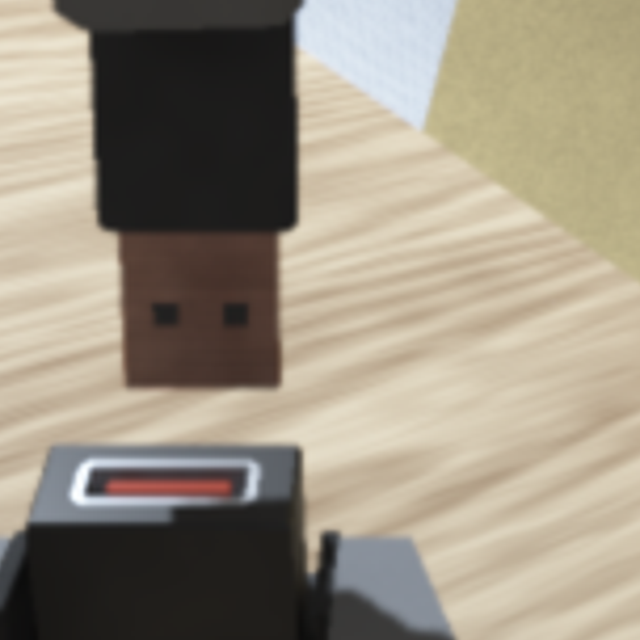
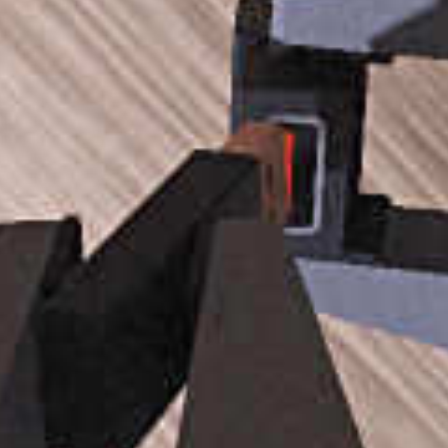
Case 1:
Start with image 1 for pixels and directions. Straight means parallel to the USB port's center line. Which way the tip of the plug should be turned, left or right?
It should be turned to the right.
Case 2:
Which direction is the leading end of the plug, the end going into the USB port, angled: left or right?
left
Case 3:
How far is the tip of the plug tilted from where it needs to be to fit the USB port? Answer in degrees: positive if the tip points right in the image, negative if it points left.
-3°
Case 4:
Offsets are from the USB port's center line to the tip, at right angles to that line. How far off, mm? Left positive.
-3.5 mm
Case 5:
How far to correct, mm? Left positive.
3.5 mm
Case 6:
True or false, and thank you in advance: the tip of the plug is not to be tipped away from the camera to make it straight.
False
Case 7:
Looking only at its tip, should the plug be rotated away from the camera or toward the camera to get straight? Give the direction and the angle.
Away from the camera, 15°
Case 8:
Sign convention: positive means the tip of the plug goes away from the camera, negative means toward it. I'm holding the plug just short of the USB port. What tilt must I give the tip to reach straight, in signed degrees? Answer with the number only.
15
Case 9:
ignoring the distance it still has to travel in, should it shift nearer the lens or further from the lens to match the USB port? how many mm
nearer the lens, 2.1 mm
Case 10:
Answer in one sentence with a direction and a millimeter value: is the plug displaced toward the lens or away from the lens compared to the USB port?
It is displaced 2.1 mm away from the lens.
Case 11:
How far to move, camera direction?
2.1 mm toward the camera.
